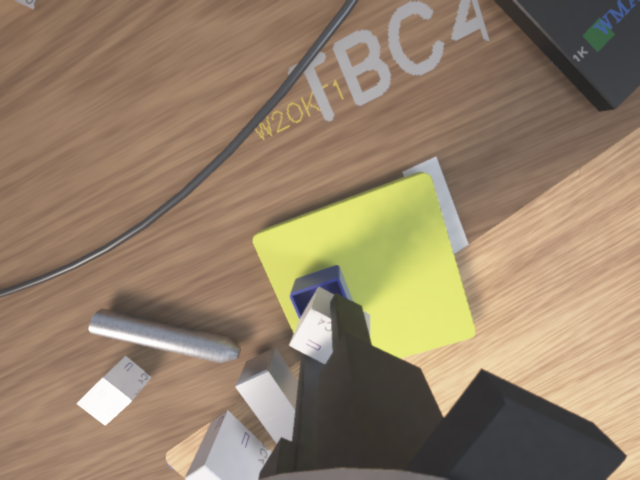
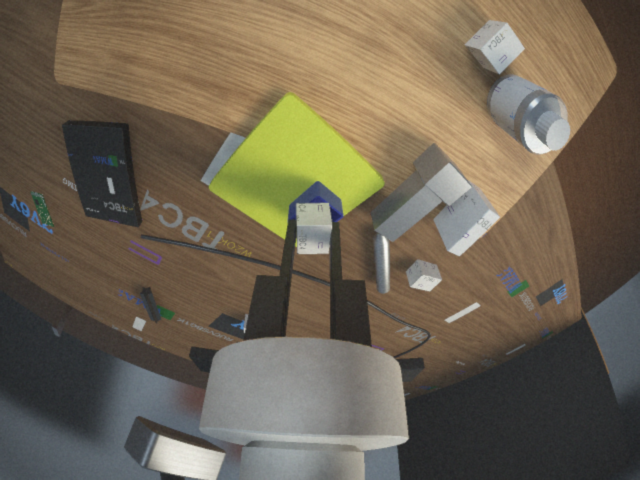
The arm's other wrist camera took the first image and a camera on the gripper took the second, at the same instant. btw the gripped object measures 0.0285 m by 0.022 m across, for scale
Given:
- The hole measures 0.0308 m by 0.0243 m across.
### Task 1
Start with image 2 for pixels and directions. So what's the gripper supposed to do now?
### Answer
Tilt the gripped object's back end 3.6° to the left and 4.0° toward the viewer, pivoting on its leading end. Twist it 41.6° clockwise, as seen from its back end. Shift the gripped object 2.5 mm to the right and 3.8 mm away from the viewer. Then push it straight in.
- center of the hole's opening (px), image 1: [325, 314]
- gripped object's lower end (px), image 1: [333, 317]
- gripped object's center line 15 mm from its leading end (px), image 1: [330, 334]
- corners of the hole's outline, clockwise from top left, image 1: [291, 295], [337, 280], [357, 333], [313, 346]
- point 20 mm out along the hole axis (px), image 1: [323, 336]
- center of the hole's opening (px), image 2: [315, 218]
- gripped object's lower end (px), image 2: [311, 218]
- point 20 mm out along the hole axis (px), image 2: [315, 237]
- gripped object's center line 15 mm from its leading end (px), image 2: [313, 233]
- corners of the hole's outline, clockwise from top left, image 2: [289, 221], [318, 197], [341, 216], [312, 237]
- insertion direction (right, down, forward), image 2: [-0.02, -0.70, 0.71]
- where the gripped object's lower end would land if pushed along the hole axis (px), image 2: [311, 214]
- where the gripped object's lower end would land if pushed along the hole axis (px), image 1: [334, 313]

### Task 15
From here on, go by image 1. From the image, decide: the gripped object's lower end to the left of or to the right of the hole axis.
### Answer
right

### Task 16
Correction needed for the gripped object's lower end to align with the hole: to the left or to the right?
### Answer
left
